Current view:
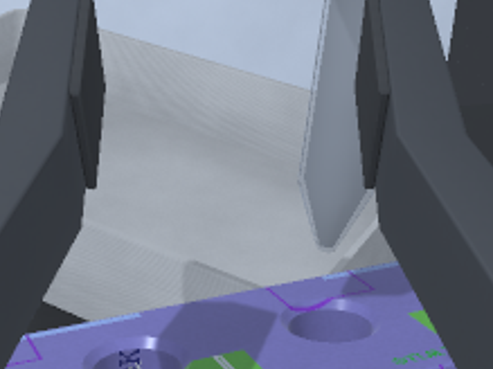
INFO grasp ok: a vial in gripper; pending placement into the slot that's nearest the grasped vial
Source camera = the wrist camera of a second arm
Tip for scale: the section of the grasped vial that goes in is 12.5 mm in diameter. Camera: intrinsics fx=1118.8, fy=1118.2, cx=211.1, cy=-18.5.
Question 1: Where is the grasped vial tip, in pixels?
(325, 248)

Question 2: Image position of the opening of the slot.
(330, 319)

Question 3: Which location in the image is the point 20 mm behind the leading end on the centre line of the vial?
(343, 136)

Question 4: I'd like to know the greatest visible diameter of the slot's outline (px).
84

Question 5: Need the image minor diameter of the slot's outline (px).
37

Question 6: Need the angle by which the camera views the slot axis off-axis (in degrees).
65

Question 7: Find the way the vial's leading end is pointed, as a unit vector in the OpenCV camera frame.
[-0.12, 0.96, 0.24]

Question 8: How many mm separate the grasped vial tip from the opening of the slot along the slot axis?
10.2 mm

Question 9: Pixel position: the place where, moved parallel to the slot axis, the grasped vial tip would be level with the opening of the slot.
(325, 306)

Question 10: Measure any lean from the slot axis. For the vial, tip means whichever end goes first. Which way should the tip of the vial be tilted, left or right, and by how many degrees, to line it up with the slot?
Right, 8 degrees

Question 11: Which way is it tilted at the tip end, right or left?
left

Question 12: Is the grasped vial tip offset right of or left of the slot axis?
left

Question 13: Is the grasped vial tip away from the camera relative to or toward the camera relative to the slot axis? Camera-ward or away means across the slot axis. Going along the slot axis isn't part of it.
away

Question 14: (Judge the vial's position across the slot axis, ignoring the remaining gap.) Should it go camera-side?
Yes.

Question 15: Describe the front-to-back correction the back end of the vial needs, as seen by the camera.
Leaning away from the camera

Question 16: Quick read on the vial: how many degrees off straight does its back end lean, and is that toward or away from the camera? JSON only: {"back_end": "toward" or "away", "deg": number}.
{"back_end": "toward", "deg": 5}
